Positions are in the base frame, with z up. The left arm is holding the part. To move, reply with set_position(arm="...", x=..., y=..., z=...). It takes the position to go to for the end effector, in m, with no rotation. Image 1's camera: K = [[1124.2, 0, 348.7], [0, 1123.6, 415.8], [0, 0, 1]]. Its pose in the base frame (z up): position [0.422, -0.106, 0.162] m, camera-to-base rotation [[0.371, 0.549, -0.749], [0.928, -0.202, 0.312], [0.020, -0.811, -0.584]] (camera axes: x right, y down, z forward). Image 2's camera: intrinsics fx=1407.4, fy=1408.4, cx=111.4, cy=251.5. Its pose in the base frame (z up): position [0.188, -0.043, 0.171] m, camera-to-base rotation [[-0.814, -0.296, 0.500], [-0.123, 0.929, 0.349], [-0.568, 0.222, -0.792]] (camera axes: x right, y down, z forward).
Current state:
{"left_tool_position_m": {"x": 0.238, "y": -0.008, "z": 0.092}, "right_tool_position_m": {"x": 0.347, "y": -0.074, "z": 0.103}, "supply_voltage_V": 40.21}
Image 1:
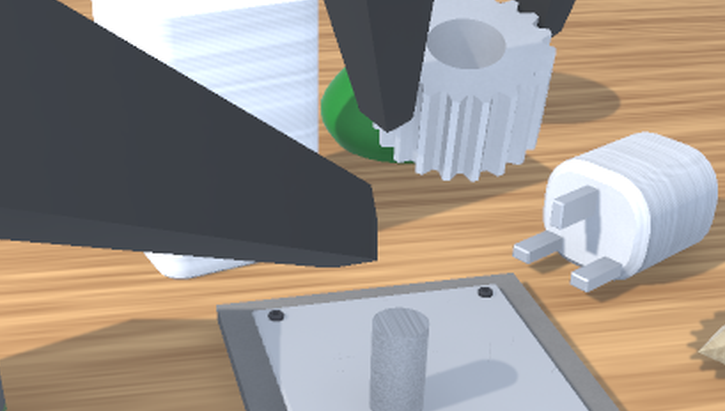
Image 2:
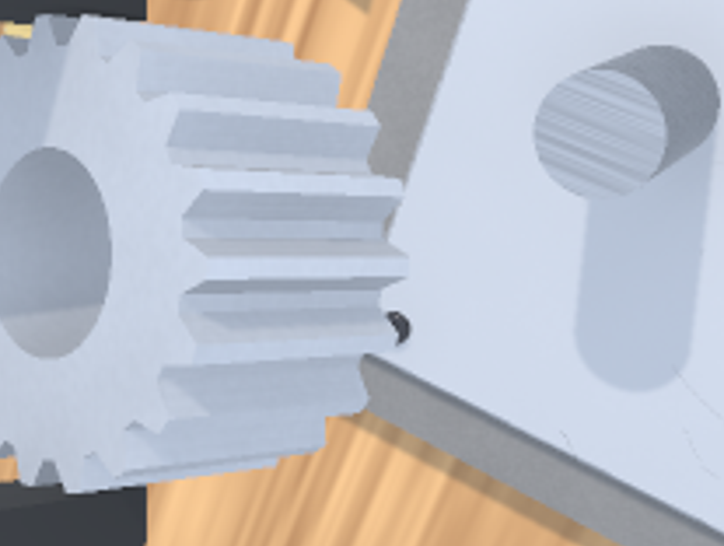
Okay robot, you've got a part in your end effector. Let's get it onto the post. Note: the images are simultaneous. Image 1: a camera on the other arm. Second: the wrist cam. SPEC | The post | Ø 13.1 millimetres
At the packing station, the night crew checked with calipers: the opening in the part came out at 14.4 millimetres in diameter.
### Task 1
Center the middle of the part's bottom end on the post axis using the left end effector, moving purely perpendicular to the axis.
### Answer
set_position(arm="left", x=0.227, y=-0.012, z=0.092)
